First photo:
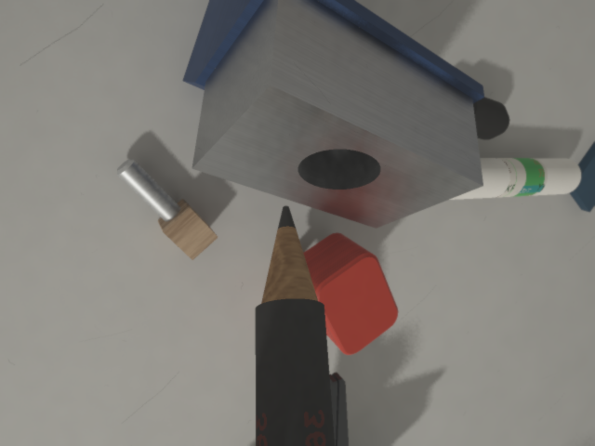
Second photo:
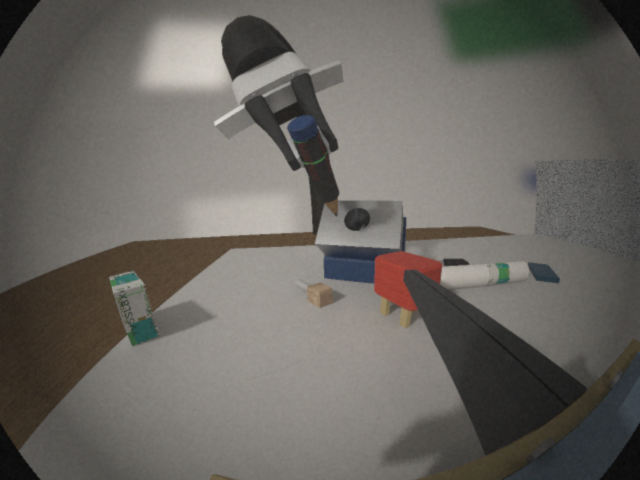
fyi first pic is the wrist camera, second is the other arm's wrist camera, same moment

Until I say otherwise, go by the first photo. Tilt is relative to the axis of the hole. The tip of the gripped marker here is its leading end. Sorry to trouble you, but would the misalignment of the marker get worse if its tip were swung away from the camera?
Yes

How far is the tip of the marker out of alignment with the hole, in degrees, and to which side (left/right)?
5 degrees, left

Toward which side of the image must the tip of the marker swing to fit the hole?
Right

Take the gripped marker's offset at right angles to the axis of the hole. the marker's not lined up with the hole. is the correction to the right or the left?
to the right

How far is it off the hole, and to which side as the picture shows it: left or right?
15.3 mm to the left

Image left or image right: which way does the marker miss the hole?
Image left

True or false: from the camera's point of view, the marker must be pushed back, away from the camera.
True

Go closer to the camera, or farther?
Farther.

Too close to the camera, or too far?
Too close.
